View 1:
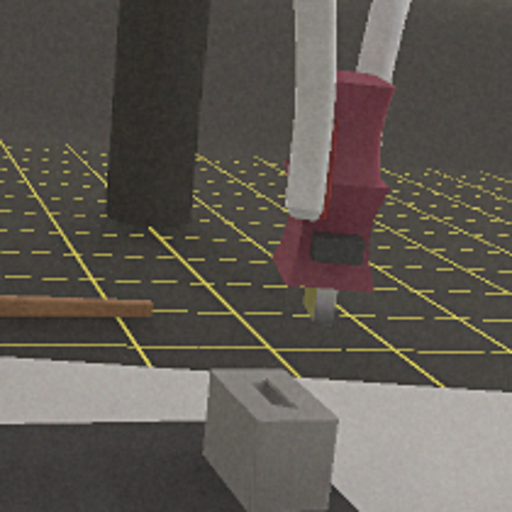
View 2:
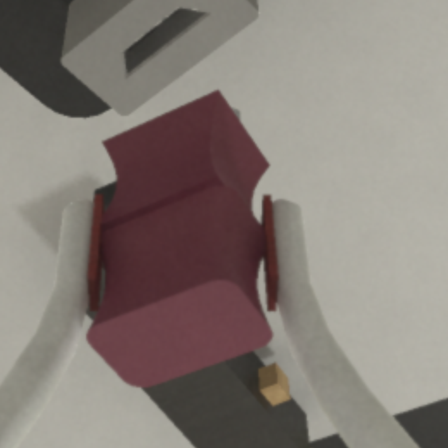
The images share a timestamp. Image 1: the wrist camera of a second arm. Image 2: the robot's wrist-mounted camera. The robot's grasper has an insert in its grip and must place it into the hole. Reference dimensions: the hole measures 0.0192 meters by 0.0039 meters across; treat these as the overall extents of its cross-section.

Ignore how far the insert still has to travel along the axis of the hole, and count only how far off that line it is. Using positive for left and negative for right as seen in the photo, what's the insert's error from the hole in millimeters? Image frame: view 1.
-7.2 mm
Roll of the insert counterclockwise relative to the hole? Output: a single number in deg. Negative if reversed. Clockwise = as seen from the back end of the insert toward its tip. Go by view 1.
-11.8
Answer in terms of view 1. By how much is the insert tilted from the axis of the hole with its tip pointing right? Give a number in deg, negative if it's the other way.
-1.0
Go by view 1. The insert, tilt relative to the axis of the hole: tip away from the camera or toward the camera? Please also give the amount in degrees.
Away, 2.1°
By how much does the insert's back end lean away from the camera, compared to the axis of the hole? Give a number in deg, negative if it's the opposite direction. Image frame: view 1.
-2.1
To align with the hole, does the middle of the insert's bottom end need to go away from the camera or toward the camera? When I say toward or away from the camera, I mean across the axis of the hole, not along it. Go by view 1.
Toward
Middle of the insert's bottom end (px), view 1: (316, 313)
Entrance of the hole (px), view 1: (271, 393)
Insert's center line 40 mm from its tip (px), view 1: (343, 115)
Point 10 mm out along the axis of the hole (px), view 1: (276, 346)
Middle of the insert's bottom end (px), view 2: (187, 122)
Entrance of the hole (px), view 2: (158, 38)
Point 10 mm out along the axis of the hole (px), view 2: (157, 70)
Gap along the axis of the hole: 17.0 mm
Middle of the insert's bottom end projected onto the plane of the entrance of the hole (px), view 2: (187, 66)
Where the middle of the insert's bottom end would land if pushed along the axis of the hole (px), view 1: (306, 393)
